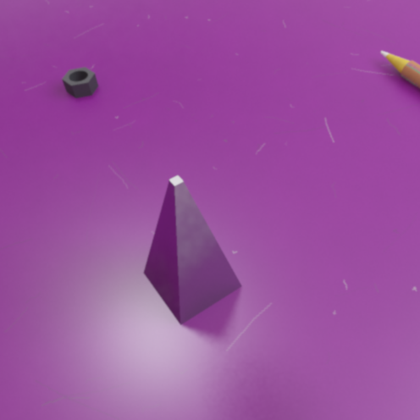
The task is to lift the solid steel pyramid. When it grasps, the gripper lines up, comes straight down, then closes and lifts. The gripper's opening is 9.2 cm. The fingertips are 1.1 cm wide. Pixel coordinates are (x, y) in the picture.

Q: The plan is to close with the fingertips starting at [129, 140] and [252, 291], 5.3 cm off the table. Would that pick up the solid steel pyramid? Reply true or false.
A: true
